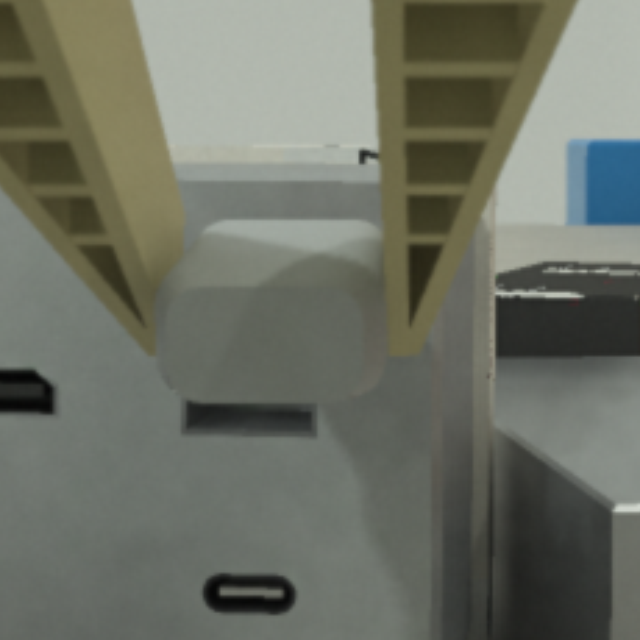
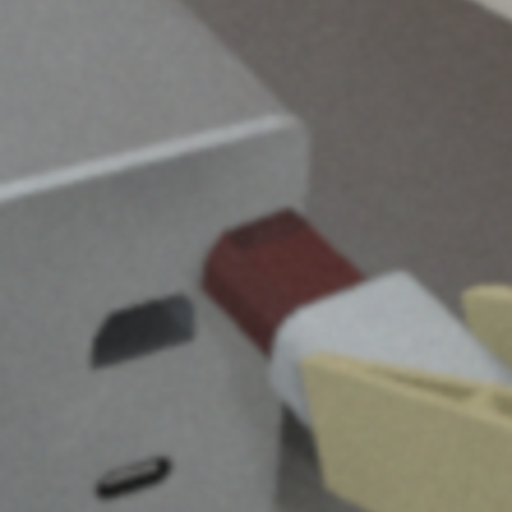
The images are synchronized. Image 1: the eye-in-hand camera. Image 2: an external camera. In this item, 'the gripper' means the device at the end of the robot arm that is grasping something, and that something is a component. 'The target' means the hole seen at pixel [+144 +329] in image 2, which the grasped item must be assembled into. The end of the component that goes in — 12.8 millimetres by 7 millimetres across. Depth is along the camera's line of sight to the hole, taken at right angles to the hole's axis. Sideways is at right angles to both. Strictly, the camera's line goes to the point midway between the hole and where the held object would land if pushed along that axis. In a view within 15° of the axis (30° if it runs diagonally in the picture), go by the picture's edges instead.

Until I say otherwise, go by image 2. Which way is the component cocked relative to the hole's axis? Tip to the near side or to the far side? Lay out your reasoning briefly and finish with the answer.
Tip at (251, 243)
10 mm back along its center line: (309, 299)
If it were straight, that would be at (301, 297)
The difference has a component of 7.9 px to the far side
At about 6.5 px/mm, that's 7.9 / 6.5 = 1.2 mm
Its tail end leans asin(1.2 / 10) = 7° that way, so its tip points to the near side
Answer: Near side
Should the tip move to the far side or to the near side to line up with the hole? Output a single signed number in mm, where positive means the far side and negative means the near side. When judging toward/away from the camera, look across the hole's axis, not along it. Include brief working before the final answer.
Image 2: tip at (251, 243), hole at (144, 329)
Image 1: tip at (302, 254), hole at (249, 395)
Let g be the gap along the axis, d the offset away from image 2's camera, and s the offset to the right in image 2
s ≈ 14.6 mm
In image 2 it looks 0.5 mm out along the axis: 0.73 g + 0.68 d - 0.02 s = 0.5
In image 1 it looks -8.4 mm across the axis (down is positive): 1.0 d - 0.01 s = -8.4
Solving: g = 8.8 mm, d = -8.3 mm
Answer: 8.3
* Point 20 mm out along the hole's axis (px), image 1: (208, 423)
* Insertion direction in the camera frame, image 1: [0.10, -0.07, 0.99]
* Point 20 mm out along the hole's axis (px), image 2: (236, 439)
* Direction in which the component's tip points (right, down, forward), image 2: [-0.56, -0.47, 0.69]
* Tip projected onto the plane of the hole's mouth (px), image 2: (210, 198)
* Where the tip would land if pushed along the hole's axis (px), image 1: (316, 249)
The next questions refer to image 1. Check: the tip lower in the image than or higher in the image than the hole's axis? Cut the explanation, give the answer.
Higher
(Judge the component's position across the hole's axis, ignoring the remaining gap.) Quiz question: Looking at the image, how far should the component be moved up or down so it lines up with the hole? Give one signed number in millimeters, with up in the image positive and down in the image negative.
-15.2 mm
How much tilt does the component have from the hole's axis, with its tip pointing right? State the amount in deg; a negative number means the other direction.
-6
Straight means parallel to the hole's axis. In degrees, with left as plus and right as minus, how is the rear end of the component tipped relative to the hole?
-6°
